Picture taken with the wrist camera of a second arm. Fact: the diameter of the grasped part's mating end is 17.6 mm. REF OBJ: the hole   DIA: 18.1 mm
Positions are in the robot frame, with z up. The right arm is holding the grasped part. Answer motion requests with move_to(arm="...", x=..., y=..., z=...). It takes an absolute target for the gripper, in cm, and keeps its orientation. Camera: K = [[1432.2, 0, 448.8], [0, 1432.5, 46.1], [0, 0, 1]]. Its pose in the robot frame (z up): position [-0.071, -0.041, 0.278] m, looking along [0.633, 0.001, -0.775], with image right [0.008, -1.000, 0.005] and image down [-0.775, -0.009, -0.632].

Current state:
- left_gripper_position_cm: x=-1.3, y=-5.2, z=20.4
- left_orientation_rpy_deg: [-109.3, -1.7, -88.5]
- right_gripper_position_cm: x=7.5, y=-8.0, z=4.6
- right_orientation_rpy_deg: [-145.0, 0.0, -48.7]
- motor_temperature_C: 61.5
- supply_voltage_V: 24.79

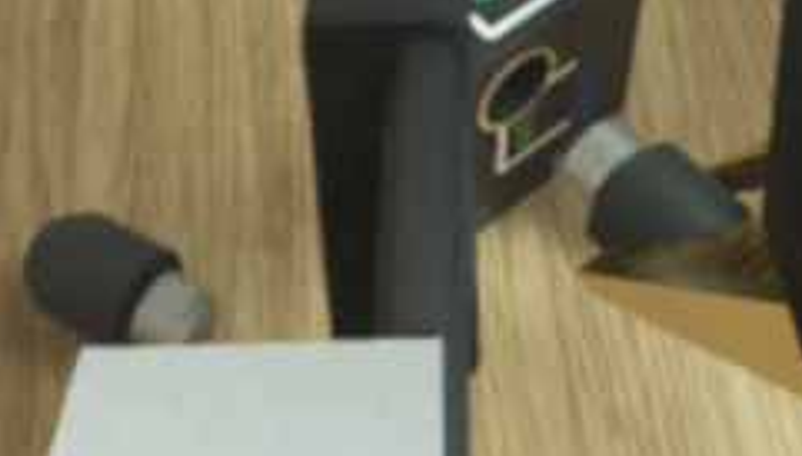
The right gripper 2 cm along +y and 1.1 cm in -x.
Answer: move_to(arm="right", x=6.4, y=-6.0, z=4.6)
